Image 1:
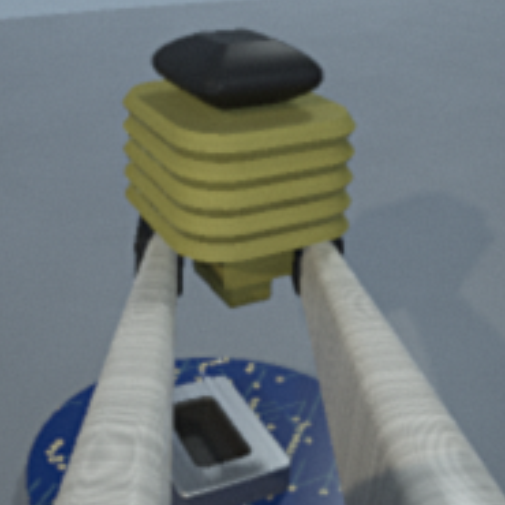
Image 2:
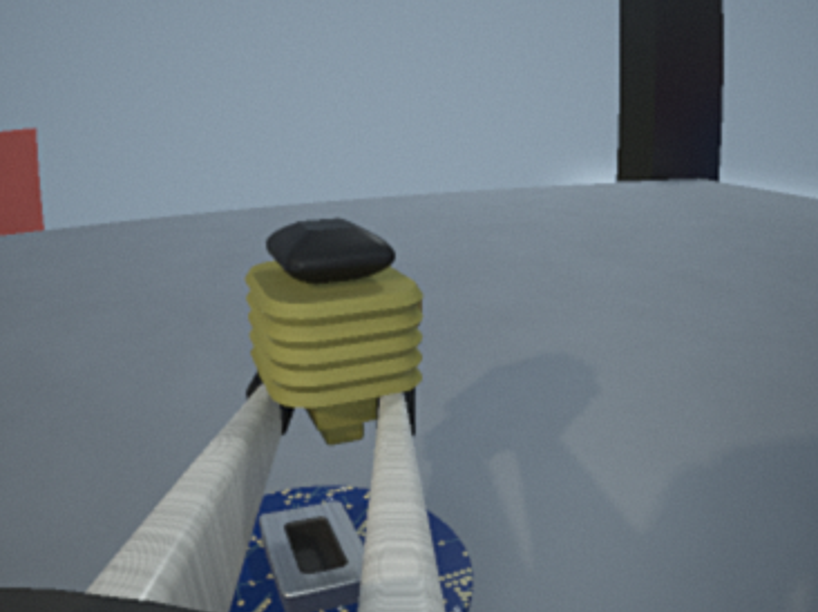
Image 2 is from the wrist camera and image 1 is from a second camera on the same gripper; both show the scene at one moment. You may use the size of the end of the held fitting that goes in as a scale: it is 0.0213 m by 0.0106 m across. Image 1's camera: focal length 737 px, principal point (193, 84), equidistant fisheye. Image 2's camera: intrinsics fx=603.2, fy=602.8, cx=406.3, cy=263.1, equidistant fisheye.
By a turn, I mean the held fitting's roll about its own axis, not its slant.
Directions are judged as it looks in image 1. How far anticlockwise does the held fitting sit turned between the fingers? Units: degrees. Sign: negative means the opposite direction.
23.5

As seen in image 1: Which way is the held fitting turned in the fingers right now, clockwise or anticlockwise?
anticlockwise

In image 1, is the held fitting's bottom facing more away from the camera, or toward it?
away

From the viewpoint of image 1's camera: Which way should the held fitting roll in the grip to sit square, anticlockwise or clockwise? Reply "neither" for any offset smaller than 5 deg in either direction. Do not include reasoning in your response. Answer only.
clockwise
